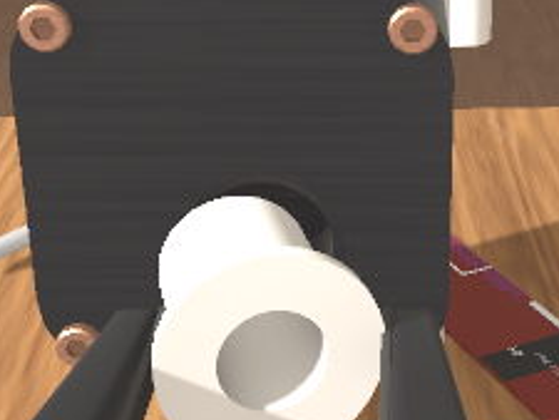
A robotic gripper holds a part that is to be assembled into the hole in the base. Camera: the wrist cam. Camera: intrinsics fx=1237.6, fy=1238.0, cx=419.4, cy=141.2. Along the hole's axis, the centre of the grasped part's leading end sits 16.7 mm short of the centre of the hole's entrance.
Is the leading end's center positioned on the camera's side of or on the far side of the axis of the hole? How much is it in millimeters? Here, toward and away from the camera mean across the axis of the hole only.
Camera's side, 6 mm
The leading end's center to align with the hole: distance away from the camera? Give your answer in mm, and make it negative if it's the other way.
6
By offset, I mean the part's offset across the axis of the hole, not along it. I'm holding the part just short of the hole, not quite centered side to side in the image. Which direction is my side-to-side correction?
Rightward.
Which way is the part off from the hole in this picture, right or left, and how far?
Left, 3 mm
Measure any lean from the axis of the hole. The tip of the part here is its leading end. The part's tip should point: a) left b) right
b
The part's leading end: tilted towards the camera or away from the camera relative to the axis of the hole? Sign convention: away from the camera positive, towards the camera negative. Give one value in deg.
5
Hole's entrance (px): [262, 251]
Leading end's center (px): [234, 265]
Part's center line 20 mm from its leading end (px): [266, 344]
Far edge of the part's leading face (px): [221, 332]
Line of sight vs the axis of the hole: 28°
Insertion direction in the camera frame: [-0.02, -0.38, 0.93]
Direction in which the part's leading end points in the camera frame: [-0.30, -0.34, 0.89]
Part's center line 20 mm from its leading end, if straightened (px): [212, 352]
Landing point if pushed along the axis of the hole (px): [249, 208]
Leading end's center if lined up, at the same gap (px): [249, 312]
